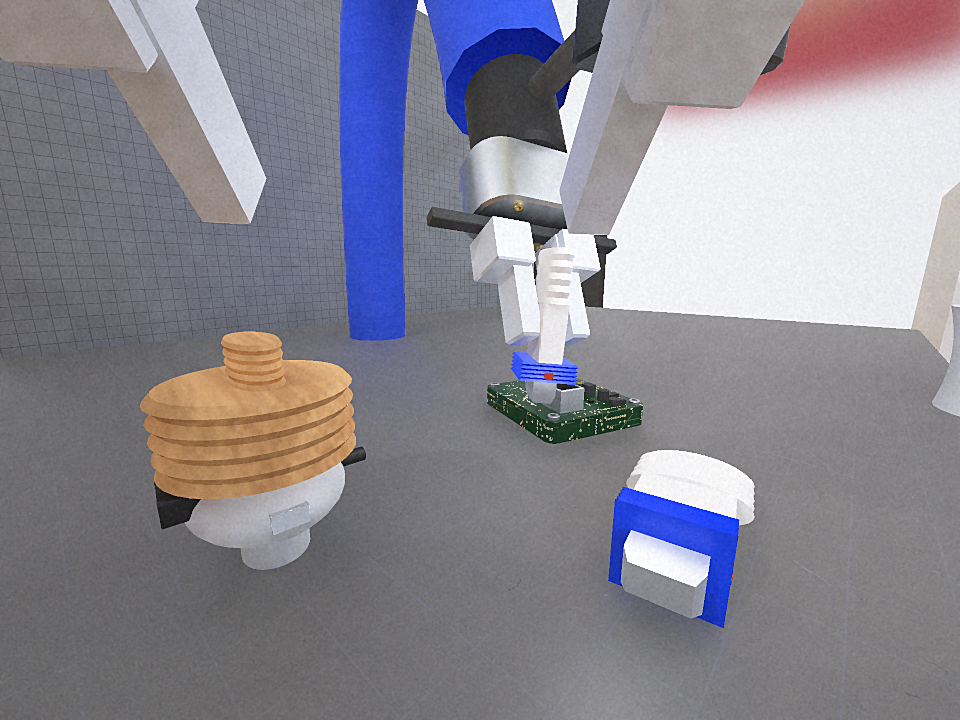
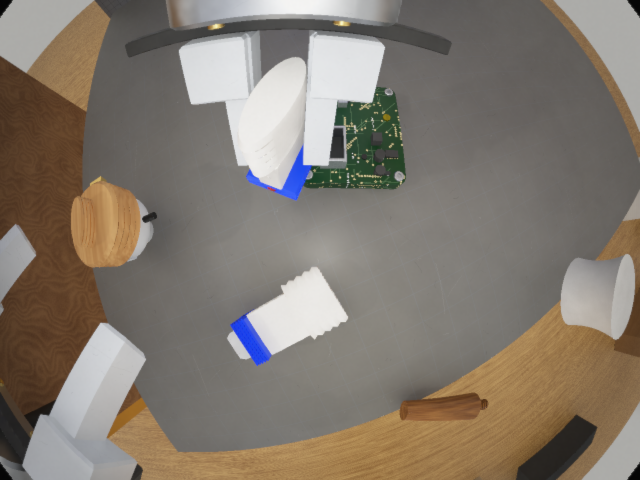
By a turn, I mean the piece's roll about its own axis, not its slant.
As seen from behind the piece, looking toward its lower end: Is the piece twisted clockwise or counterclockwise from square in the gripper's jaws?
clockwise

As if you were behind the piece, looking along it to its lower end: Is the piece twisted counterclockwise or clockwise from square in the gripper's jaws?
clockwise
